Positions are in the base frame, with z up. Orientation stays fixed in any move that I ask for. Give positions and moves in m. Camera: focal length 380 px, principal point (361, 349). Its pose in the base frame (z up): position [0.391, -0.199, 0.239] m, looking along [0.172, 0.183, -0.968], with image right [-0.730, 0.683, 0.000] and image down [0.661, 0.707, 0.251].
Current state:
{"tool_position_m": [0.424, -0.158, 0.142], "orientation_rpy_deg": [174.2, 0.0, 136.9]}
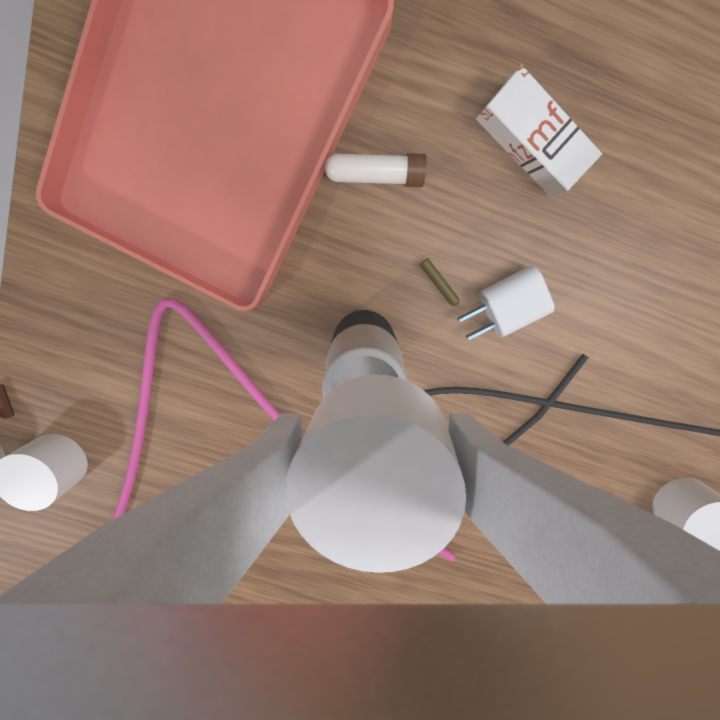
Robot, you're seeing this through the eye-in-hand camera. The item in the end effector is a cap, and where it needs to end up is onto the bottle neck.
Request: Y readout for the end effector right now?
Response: -0.158 m
